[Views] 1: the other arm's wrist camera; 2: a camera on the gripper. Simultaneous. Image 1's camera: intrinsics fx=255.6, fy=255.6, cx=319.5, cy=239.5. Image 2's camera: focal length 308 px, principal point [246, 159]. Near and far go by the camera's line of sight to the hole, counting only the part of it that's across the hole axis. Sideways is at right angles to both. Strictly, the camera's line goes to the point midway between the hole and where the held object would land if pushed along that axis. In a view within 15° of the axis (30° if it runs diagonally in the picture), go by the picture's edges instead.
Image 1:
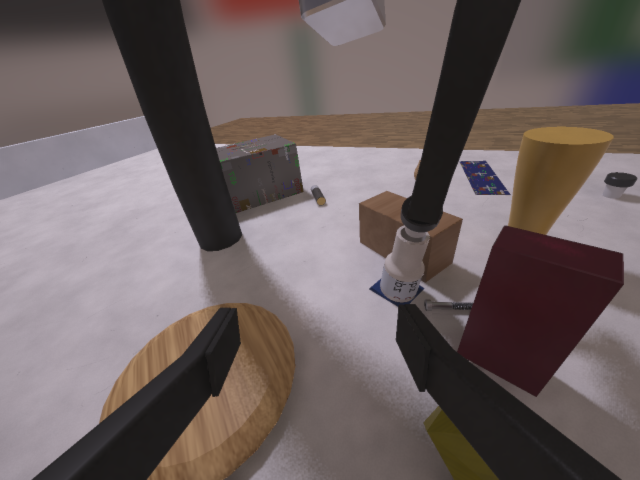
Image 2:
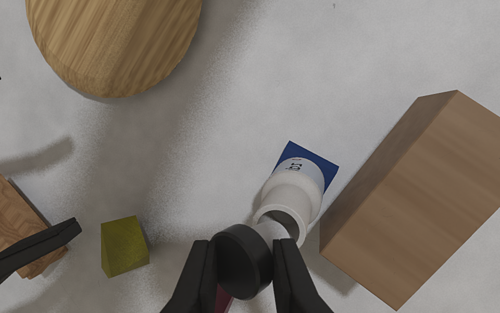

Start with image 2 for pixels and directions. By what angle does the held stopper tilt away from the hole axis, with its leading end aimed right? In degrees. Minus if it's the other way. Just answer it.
23.2
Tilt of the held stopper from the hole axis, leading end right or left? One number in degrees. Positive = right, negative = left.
23.2
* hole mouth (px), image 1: [413, 234]
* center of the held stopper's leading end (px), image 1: [416, 228]
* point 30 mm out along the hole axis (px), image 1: [423, 199]
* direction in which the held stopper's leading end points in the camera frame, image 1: [0.18, 0.44, 0.88]
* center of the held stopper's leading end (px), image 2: [275, 238]
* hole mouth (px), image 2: [277, 230]
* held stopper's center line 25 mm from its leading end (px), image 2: [232, 265]
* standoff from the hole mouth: 6 mm
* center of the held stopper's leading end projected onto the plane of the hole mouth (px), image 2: [277, 232]
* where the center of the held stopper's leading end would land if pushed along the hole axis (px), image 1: [414, 234]
